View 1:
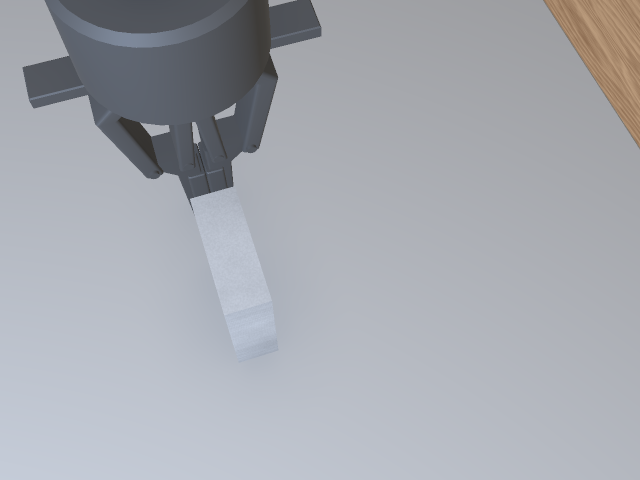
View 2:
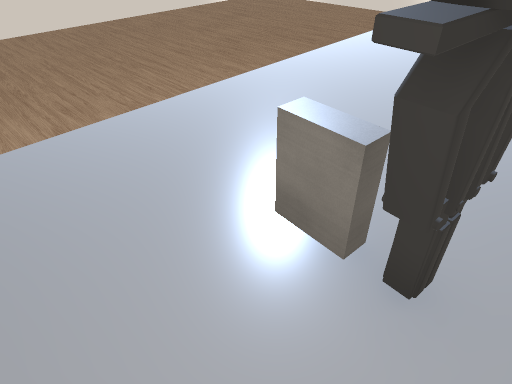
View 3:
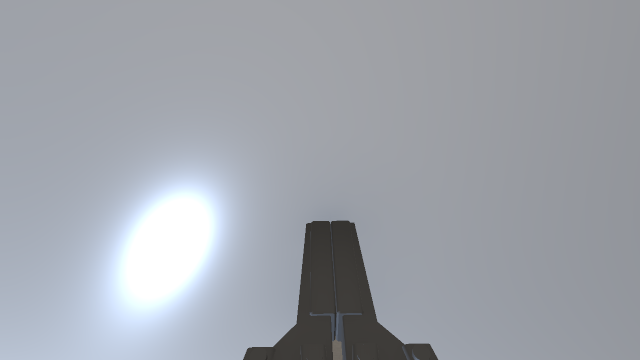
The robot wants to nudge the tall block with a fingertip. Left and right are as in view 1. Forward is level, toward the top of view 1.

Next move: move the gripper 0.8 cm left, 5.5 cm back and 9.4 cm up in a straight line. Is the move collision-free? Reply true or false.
false
